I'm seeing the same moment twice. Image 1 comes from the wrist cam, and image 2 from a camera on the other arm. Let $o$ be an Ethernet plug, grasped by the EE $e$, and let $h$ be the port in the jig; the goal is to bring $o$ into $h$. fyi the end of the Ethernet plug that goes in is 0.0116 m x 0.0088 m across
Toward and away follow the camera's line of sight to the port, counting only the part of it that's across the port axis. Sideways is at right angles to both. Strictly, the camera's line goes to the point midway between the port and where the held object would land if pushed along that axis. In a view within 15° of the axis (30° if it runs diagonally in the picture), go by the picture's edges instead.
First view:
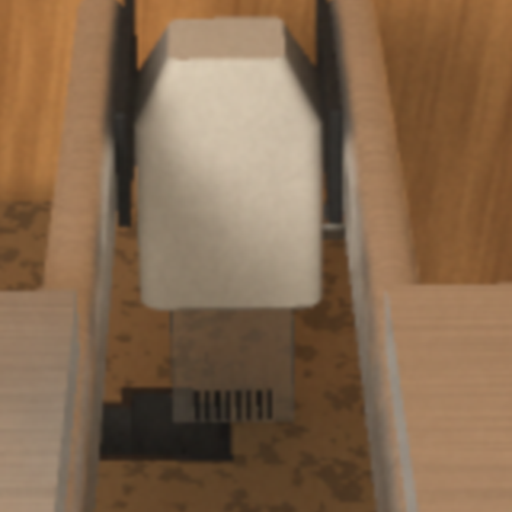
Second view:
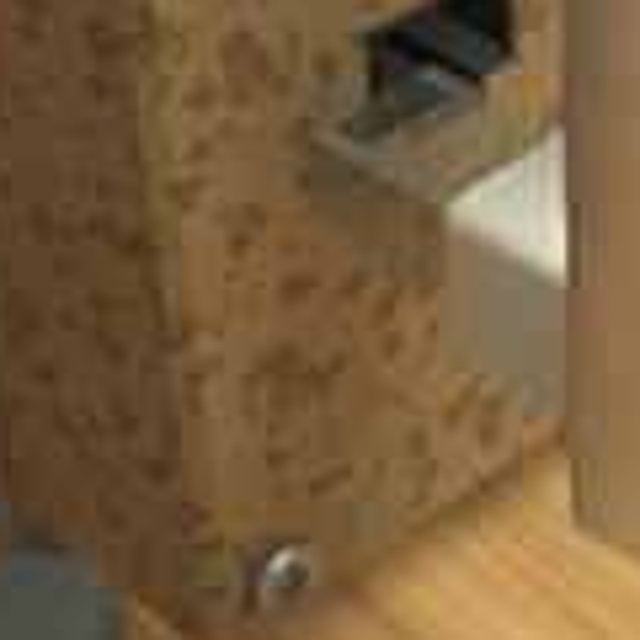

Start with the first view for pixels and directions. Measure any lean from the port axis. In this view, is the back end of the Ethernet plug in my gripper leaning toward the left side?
Yes

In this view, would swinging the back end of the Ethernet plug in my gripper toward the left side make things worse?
Yes

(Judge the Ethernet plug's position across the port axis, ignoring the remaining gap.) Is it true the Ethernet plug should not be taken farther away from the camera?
Yes

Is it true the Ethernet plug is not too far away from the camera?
No

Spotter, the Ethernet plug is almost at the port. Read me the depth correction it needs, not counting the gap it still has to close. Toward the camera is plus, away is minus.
+4.2 mm

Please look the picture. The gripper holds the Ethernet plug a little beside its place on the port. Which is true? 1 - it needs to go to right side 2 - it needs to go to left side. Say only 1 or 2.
2

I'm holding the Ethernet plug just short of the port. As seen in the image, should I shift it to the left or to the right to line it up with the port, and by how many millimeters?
To the left, 7.1 mm
